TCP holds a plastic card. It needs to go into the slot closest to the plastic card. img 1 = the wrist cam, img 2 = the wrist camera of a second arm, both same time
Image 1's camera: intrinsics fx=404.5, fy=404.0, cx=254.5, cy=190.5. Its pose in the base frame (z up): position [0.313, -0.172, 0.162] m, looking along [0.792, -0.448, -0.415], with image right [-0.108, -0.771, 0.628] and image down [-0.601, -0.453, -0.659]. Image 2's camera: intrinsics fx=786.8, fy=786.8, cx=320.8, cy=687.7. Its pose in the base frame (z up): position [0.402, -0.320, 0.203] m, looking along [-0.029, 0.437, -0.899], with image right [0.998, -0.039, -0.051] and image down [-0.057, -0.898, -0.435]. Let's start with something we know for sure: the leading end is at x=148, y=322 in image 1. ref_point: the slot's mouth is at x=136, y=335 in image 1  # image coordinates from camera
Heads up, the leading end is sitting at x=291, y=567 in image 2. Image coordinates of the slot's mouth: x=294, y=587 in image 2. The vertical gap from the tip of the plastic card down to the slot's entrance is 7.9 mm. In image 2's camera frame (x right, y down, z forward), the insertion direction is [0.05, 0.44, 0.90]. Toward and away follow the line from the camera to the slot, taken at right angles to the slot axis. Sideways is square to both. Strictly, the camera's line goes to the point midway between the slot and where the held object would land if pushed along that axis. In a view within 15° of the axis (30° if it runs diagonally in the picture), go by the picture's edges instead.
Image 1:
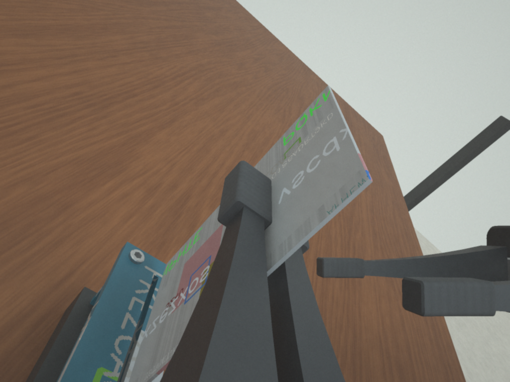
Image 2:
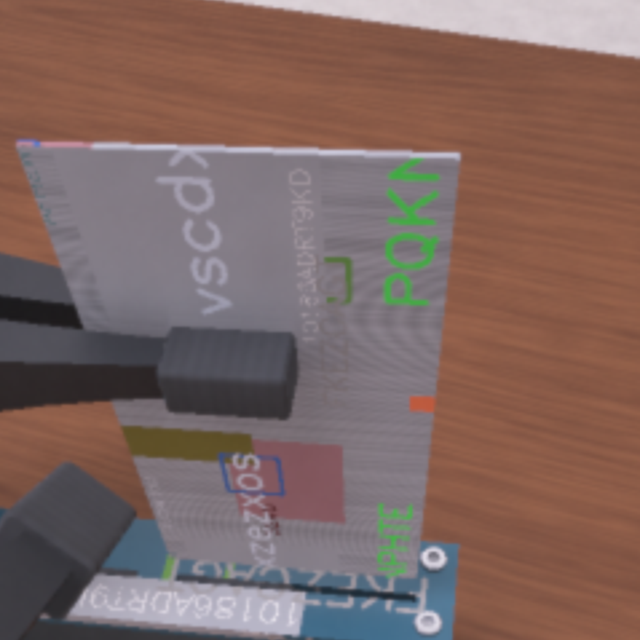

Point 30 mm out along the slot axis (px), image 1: x=188, y=283
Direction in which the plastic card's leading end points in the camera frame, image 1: [-0.62, 0.66, 0.42]
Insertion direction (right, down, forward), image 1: [-0.63, 0.66, 0.41]
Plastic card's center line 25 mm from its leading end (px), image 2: x=280, y=490
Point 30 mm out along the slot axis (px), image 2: x=281, y=501
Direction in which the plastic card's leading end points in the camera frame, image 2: [0.05, 0.44, 0.90]
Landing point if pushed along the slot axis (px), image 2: x=294, y=587
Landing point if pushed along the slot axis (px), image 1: x=136, y=335
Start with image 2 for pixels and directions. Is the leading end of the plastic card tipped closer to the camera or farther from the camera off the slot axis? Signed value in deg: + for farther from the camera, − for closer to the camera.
0
